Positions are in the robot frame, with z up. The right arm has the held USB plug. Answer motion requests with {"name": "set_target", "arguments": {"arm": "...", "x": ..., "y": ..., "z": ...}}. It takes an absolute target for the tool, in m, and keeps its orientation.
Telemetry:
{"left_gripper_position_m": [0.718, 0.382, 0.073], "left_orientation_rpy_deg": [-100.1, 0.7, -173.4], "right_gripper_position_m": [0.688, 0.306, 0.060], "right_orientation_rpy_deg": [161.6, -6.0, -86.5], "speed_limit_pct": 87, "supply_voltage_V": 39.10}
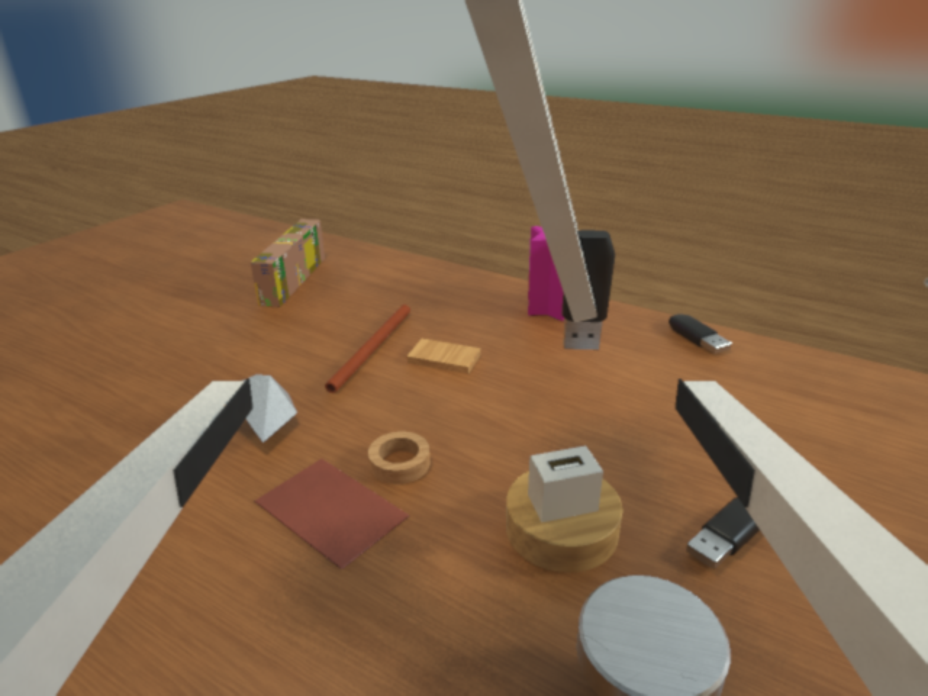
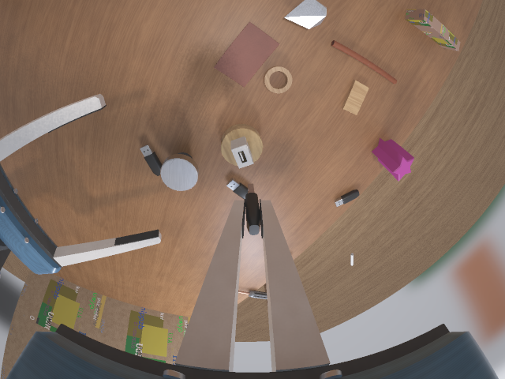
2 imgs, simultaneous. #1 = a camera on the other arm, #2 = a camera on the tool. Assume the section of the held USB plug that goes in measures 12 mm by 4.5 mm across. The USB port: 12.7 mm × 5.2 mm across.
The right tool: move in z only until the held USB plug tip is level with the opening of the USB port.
{"name": "set_target", "arguments": {"arm": "right", "x": 0.688, "y": 0.306, "z": 0.011}}
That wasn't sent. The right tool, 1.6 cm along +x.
{"name": "set_target", "arguments": {"arm": "right", "x": 0.704, "y": 0.306, "z": 0.060}}
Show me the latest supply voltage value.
39.10 V
